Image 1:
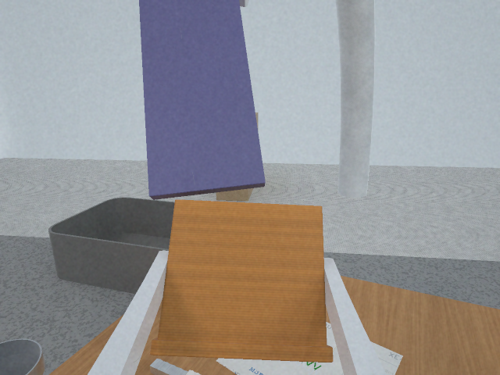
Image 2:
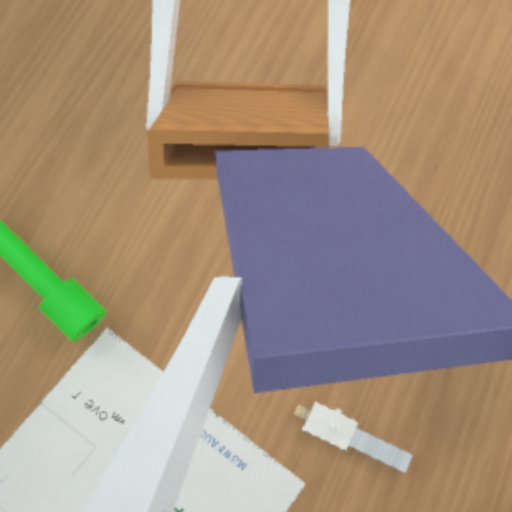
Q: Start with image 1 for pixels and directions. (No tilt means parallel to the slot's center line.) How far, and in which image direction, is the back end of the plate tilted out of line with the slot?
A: 10° to the left
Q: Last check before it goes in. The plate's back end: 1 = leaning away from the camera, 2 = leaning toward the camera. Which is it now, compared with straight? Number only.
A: 2
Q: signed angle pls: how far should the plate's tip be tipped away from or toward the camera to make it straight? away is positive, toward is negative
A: -5°
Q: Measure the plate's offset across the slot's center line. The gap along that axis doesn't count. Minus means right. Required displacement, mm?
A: -13.7 mm
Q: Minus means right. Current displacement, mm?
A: 13.7 mm
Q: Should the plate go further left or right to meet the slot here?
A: right
